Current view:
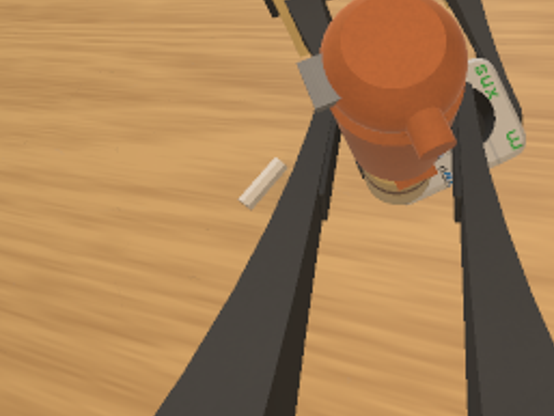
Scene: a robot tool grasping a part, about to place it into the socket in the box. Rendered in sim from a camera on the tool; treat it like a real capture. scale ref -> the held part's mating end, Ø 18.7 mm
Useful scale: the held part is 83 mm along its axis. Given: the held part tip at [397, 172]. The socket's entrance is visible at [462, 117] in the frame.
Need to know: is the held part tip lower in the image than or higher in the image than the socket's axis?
Lower
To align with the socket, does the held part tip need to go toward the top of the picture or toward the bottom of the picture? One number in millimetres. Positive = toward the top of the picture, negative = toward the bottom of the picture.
+16
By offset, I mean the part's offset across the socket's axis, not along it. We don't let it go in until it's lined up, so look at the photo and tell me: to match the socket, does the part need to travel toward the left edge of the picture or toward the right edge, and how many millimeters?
Toward the right edge, 19 mm
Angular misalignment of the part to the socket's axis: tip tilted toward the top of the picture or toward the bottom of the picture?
Down
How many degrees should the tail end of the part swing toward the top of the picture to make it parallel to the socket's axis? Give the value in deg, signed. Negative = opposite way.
-10.4
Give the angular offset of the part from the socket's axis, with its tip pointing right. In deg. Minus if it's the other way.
+0.6
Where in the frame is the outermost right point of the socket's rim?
[495, 118]
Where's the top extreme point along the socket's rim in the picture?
[462, 85]
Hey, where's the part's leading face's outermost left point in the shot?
[366, 172]
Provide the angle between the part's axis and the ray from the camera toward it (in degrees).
14.2°
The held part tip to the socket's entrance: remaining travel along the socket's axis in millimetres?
Hard to tell from nearly end-on: probably 0 to 15 mm. A look from the side would help.
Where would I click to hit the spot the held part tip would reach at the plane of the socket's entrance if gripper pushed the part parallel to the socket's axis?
[397, 172]
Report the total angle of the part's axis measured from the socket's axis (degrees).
10.4°
